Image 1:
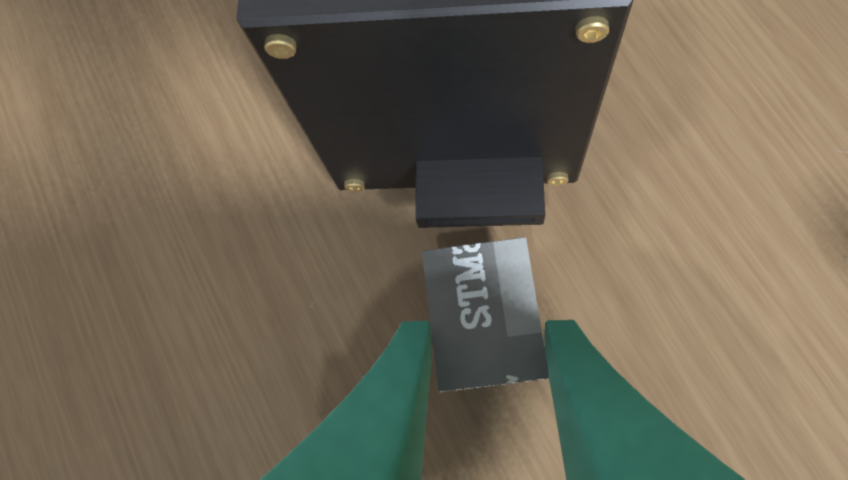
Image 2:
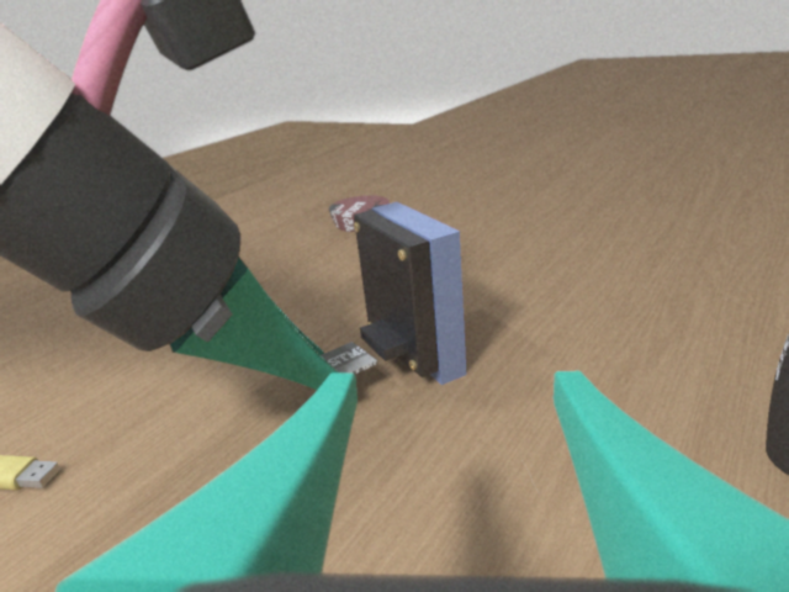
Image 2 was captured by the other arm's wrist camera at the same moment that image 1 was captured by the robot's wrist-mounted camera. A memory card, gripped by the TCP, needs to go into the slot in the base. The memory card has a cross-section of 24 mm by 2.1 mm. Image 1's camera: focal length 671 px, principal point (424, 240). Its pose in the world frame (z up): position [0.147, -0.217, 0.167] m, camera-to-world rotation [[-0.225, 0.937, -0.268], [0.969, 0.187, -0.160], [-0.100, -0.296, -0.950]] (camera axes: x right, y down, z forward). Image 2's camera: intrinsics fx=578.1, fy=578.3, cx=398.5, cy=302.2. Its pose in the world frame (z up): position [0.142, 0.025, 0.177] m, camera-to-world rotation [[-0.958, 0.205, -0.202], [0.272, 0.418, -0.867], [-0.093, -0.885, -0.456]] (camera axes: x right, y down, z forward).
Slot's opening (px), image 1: (480, 221)
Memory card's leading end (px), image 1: (473, 244)
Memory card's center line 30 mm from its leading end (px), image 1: (492, 376)
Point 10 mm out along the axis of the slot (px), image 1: (480, 264)
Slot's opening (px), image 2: (371, 343)
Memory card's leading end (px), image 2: (364, 352)
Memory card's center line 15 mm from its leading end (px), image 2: (339, 363)
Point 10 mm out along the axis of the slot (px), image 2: (354, 350)
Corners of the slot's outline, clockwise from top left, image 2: (361, 332), (382, 352), (382, 356), (362, 336)
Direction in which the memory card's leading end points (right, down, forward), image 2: [0.81, -0.34, 0.48]
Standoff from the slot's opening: 4.2 mm
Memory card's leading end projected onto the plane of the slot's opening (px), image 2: (371, 349)
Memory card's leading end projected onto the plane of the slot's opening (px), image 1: (473, 227)
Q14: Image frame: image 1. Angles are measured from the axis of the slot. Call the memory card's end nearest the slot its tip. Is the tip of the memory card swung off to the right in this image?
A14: No.
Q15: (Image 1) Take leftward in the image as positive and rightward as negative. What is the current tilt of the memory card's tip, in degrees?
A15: 7°
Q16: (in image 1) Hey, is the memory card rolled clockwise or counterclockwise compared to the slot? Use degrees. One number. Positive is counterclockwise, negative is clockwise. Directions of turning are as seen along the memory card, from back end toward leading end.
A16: -1
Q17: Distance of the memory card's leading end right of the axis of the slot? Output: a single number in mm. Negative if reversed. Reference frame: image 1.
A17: -1.6
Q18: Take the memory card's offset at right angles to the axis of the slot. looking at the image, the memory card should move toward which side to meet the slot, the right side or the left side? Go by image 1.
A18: the right side
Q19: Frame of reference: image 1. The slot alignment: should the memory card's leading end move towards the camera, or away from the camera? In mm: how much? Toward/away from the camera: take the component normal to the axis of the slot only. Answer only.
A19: Towards, 4.3 mm
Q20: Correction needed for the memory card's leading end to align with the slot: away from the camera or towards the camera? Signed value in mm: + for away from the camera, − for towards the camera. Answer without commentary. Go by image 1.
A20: -4.3
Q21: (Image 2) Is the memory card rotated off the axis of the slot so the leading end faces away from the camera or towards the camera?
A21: Away
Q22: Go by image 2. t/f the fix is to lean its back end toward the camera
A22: false
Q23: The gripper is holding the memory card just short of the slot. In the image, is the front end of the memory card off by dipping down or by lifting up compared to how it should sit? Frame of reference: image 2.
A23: up
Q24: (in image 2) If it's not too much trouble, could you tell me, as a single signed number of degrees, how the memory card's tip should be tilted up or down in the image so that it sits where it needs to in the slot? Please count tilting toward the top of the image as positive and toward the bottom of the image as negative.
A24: -4°
